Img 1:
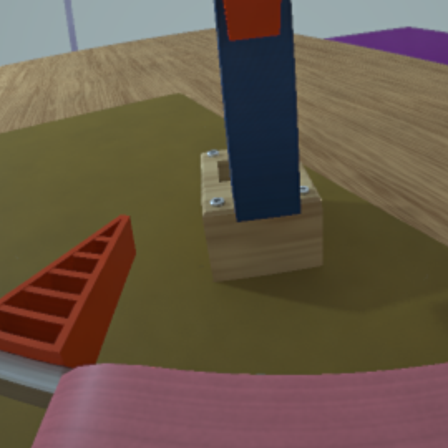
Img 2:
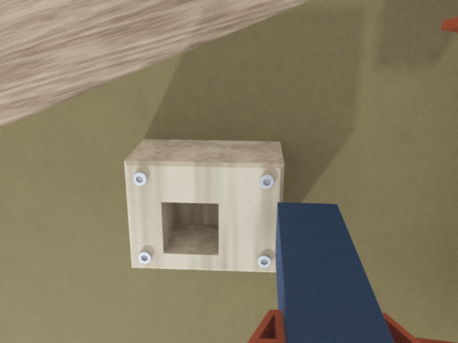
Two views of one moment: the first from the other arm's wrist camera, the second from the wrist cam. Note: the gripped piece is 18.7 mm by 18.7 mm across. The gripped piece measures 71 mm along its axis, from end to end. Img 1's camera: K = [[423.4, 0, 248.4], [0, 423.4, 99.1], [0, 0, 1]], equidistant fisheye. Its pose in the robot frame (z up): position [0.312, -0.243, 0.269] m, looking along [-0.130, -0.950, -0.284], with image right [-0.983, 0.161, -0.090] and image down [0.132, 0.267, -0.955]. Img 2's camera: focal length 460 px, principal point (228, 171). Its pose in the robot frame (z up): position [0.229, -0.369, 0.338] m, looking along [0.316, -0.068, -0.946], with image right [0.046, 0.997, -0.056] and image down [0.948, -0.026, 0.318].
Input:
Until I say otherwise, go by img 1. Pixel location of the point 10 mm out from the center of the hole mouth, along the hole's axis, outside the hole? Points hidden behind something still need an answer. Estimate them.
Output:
(239, 144)
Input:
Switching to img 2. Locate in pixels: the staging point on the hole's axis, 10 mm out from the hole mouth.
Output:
(186, 242)
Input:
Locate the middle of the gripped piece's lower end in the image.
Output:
(305, 230)
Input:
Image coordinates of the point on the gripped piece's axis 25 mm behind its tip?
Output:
(313, 269)
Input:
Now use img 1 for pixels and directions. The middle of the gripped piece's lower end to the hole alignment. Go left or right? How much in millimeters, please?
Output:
6.4 mm left
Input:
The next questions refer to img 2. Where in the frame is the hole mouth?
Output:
(190, 229)
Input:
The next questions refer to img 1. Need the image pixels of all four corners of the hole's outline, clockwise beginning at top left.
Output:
(216, 161), (263, 155), (270, 175), (219, 182)
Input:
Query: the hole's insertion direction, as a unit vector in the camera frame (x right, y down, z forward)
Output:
[0.09, 0.95, 0.28]
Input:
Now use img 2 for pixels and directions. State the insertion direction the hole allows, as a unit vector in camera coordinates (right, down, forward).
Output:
[0.06, -0.32, 0.95]
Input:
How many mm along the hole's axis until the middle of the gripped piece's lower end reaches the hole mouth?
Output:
5.6 mm
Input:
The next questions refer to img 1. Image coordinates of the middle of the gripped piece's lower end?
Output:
(264, 202)
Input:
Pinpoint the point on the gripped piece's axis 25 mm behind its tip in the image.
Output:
(259, 126)
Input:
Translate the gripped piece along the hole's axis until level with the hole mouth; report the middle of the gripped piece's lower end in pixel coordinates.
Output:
(265, 218)
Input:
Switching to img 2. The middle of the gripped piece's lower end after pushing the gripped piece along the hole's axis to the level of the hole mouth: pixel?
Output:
(303, 222)
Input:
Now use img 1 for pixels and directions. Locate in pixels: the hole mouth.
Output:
(242, 168)
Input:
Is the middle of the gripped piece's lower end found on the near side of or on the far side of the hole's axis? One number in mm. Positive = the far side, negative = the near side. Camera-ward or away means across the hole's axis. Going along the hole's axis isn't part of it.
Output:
-37.9
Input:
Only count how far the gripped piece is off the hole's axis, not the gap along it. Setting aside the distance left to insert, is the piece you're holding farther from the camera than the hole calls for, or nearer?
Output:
Nearer
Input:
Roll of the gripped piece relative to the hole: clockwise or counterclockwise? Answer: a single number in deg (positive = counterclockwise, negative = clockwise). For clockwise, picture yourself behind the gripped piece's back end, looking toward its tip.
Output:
0
